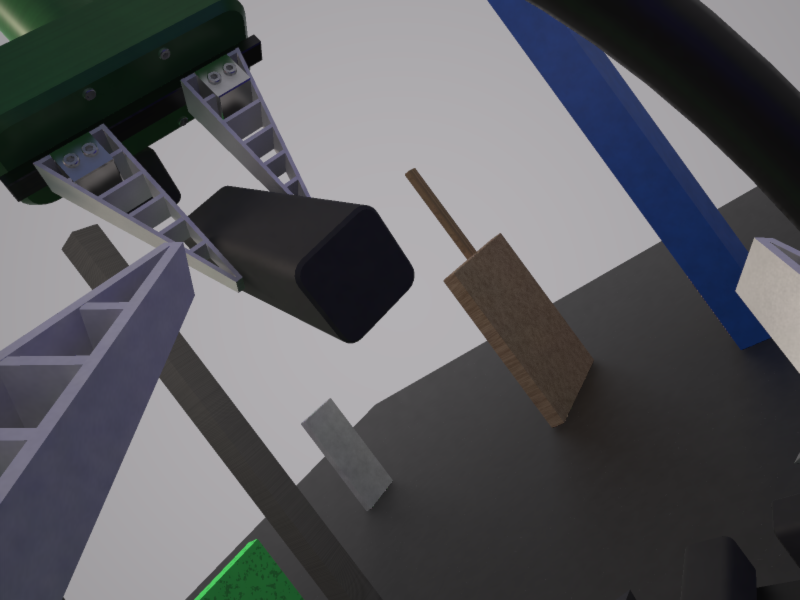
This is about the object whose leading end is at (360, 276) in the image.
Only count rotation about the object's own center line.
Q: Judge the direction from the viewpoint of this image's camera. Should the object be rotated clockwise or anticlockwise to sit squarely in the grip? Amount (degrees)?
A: 6° clockwise
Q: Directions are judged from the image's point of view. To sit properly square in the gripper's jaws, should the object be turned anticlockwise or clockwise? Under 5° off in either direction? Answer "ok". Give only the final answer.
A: clockwise
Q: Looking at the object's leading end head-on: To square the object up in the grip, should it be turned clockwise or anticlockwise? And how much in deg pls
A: 6° clockwise
